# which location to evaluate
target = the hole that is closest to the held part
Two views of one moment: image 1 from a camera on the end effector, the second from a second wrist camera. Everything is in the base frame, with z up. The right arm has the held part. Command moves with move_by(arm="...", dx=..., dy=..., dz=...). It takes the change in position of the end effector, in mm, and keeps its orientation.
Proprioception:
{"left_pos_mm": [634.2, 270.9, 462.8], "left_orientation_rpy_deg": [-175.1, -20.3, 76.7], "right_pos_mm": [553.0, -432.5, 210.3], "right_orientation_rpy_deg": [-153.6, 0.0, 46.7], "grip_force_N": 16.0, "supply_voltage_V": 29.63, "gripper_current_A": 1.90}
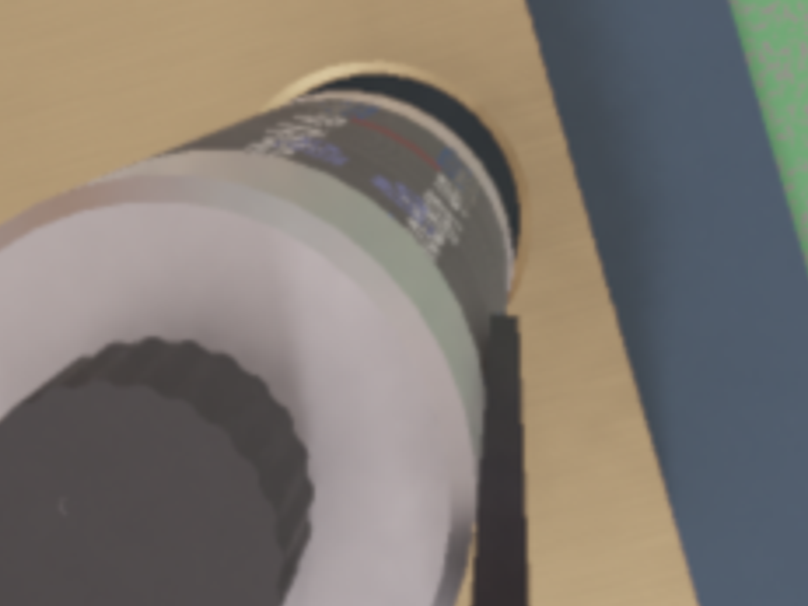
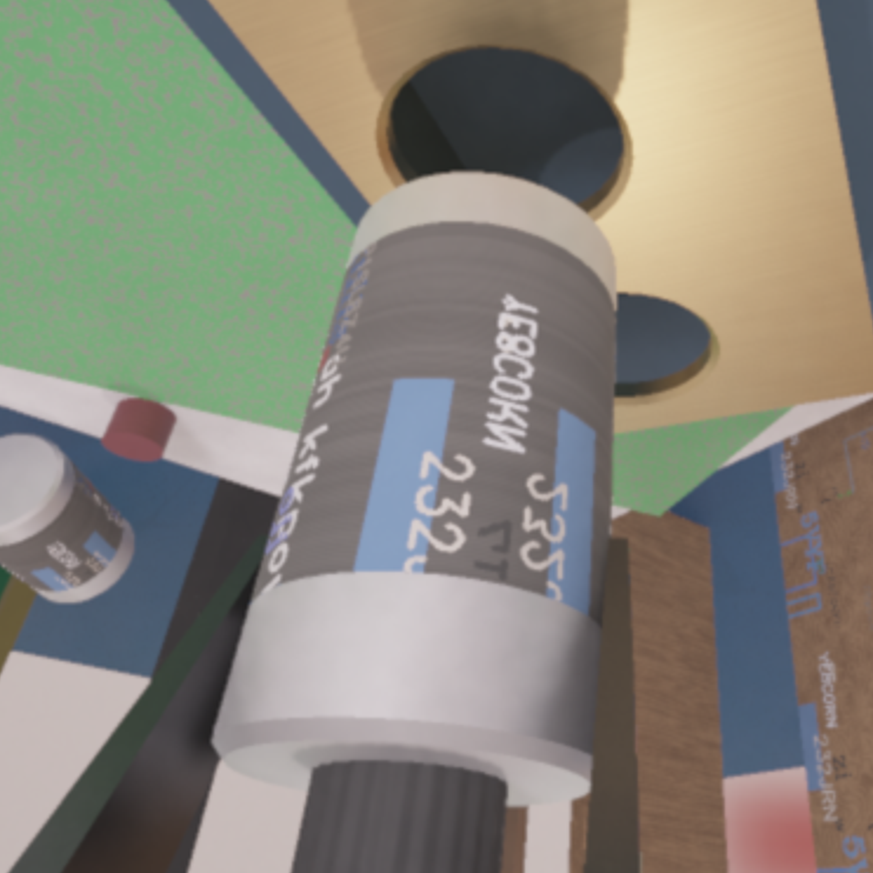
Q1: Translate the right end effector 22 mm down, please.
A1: move_by(arm="right", dx=0.0, dy=0.0, dz=-22.0)
